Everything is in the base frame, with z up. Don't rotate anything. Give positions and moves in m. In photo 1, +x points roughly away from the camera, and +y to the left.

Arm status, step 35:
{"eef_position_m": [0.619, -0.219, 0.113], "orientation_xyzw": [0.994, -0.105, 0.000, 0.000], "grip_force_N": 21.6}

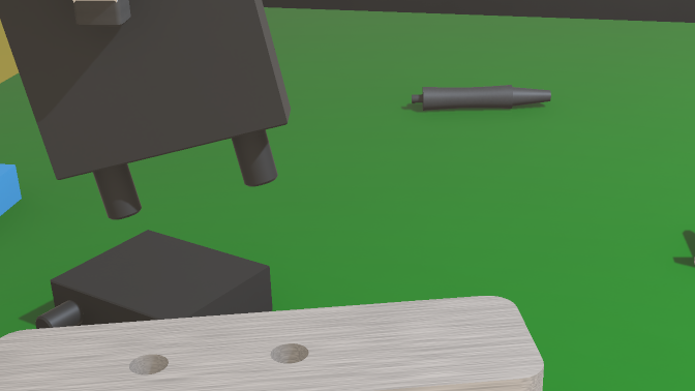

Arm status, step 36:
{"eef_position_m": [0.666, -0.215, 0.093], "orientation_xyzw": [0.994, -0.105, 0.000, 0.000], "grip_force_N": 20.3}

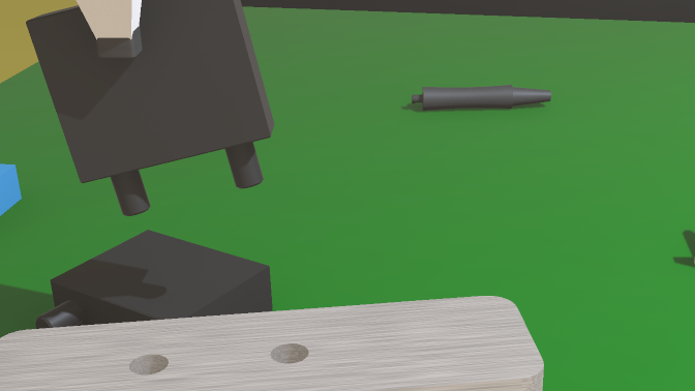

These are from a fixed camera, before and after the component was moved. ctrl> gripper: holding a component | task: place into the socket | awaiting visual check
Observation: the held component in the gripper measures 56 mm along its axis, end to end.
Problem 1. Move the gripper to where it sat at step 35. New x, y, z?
[0.619, -0.219, 0.113]
